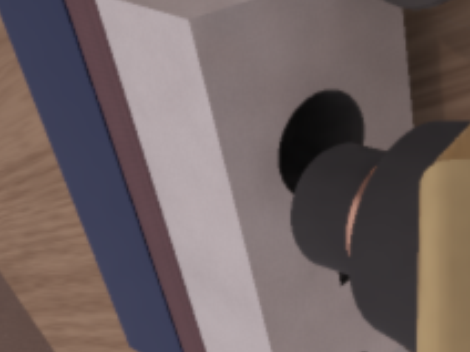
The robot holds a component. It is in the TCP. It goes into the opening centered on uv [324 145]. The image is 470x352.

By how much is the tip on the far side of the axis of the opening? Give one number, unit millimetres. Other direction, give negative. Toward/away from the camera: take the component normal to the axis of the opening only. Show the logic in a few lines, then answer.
Tip at (336, 203), opening at (324, 145)
Gap along the axis ≈ 22.6 mm
Pushed straight in, it lands at (264, 175)
Its miss has a component of 43.7 px toward the camera
Scale that way ≈ 3.03 px/mm
Offset = 43.7 / 3.03 = 14.4 mm
Final answer: -14.4
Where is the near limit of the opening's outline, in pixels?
(285, 129)
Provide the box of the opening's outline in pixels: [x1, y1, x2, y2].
[279, 91, 363, 198]
